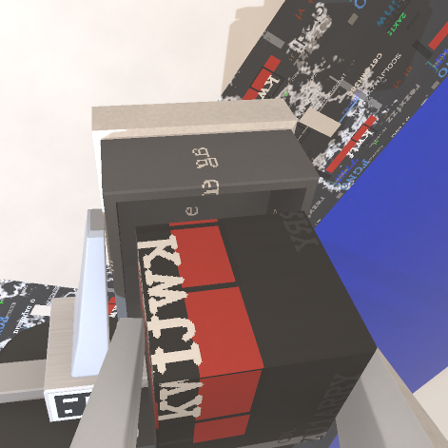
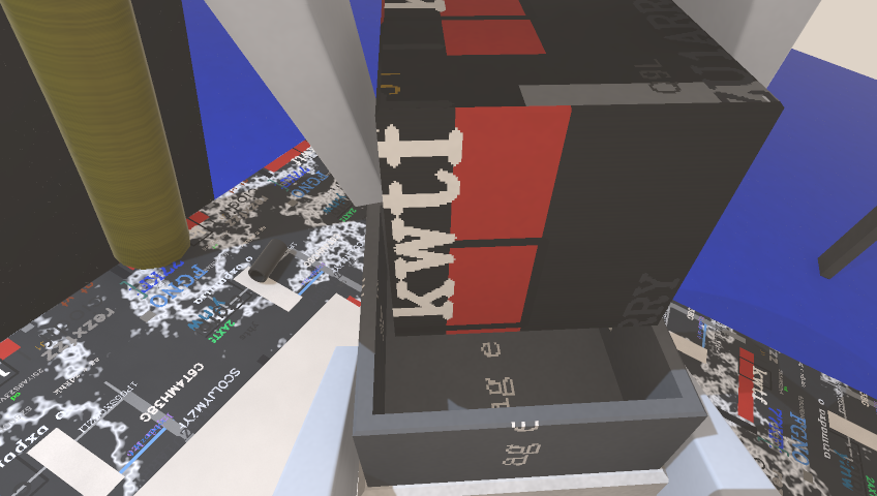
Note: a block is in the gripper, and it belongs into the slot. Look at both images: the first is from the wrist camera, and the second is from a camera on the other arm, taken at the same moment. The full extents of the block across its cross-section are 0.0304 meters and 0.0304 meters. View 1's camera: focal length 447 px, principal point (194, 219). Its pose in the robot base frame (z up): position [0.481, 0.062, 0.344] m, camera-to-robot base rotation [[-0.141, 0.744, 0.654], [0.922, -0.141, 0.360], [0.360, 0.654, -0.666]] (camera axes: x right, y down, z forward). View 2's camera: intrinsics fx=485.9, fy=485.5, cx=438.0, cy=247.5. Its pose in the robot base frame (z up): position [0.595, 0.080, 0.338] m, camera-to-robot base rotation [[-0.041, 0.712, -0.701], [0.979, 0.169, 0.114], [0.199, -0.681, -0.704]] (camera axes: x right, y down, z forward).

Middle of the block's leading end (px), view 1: (215, 273)
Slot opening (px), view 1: (208, 260)
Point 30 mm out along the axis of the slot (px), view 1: (243, 394)
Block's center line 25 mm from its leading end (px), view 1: (248, 392)
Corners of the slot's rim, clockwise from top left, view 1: (115, 202), (307, 187), (275, 302), (127, 319)
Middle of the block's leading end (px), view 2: (507, 239)
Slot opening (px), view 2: (505, 285)
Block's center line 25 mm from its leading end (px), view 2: (535, 62)
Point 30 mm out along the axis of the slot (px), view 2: (537, 88)
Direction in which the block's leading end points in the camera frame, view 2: [-0.01, 0.69, 0.72]
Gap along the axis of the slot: 6.2 mm
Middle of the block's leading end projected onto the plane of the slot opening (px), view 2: (502, 269)
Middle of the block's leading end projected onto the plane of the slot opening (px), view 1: (209, 250)

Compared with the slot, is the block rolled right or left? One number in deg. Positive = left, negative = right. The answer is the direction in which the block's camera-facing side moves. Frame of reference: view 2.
0.0

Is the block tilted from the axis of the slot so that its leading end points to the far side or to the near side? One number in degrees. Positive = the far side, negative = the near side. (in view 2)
-0.2

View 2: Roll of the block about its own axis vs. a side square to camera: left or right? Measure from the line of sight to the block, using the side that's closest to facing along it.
Right

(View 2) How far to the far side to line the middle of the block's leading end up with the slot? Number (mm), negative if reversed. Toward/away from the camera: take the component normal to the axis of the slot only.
-2.9

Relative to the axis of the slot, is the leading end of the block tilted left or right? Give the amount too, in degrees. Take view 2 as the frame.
Left, 0.6°

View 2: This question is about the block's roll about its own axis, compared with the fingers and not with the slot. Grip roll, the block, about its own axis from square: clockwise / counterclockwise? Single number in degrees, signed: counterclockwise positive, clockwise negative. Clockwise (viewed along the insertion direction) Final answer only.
-0.1

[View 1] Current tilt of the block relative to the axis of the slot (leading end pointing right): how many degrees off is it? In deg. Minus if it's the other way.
-0.6

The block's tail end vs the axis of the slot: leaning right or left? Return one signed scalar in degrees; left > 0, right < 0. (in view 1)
-0.6
